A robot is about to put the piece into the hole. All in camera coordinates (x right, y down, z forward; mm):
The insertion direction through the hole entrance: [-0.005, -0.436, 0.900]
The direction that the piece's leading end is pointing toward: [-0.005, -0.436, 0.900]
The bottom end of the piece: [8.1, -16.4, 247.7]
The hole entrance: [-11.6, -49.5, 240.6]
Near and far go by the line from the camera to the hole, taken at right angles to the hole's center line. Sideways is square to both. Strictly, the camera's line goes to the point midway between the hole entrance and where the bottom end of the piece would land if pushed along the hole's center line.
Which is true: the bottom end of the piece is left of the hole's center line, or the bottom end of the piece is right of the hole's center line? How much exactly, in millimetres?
20.0 mm right

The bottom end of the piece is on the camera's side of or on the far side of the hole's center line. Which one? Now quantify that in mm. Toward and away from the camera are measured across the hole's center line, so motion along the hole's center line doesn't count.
32.6 mm to the far side

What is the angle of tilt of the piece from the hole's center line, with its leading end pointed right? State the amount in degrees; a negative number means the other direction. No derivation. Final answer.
0.0
